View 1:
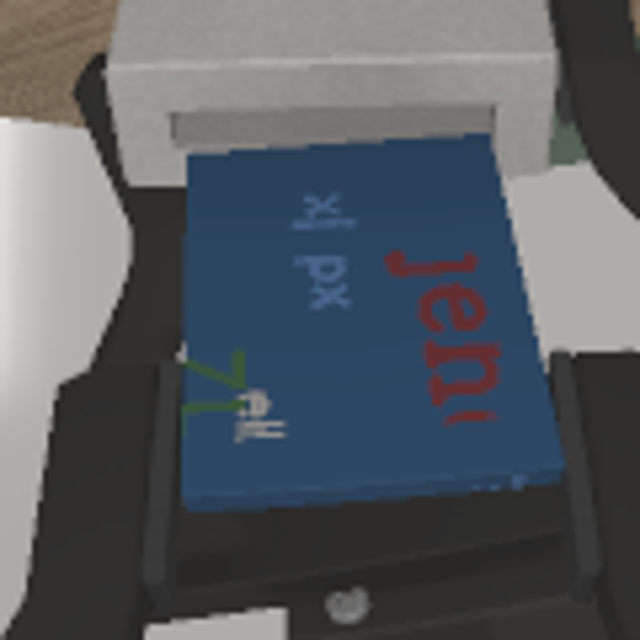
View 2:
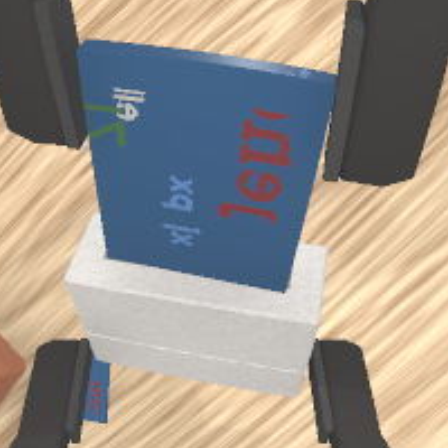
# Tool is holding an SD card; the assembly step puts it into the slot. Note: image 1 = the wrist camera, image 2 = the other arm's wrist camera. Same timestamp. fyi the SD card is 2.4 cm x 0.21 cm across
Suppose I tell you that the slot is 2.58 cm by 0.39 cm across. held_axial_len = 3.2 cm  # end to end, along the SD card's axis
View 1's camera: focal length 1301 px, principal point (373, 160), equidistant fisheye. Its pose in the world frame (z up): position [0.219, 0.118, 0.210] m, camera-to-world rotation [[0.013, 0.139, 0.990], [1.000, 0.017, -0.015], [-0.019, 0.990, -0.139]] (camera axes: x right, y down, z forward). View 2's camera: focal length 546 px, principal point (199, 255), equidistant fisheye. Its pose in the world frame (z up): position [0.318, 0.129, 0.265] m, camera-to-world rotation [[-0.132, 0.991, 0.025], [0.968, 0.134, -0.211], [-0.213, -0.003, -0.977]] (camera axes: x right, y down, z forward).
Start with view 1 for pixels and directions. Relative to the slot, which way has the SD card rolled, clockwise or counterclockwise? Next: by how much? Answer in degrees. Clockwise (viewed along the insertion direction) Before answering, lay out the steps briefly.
Across its leading end, its midline runs from (188, 161) to (489, 141)
Matched to the slot, that would run from (188, 161) to (489, 141)
So it's rolled about 0°
=> 0°
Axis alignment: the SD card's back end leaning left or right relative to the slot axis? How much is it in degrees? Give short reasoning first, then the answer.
Leading end at (339, 151)
30 mm back along its center line: (372, 466)
If it were straight, that would be at (343, 469)
The difference has a component of 29.5 px right
At about 15.75 px/mm, that's 29.5 / 15.75 = 1.9 mm
Its back end leans asin(1.9 / 30) = 4° that way, so its leading end points left
=> 4° right
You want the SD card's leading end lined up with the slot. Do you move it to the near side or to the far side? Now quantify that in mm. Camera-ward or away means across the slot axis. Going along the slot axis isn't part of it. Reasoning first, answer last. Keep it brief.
View 1: leading end at (339, 151), slot at (333, 125)
View 2: leading end at (196, 269), slot at (196, 262)
Let g be the gap along the axis, d the offset away from view 1's camera, and s the offset to the right in view 1
s ≈ 0.5 mm
In view 1 it looks 2.0 mm out along the axis: 0.66 g + 0.75 d = 2.0
In view 2 it looks -1.0 mm out along the axis: 0.61 g - 0.75 d - 0.24 s = -1.0
Solving: g = 0.9 mm, d = 1.9 mm
=> 1.9 mm to the near side
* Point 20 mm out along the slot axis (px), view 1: (334, 320)
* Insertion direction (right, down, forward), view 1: [-0.02, -0.68, 0.73]
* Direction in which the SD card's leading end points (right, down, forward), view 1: [-0.09, -0.67, 0.74]
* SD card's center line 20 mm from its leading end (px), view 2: (200, 155)
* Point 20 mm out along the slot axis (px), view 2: (189, 148)
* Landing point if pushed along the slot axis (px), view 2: (196, 274)
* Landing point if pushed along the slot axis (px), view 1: (339, 143)
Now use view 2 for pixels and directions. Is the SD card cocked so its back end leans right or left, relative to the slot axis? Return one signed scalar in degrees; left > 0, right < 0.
-4
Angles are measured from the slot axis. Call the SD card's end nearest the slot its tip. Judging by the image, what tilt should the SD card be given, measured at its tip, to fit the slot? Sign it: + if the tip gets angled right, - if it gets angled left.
4°
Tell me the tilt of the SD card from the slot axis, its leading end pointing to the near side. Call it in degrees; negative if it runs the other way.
-1
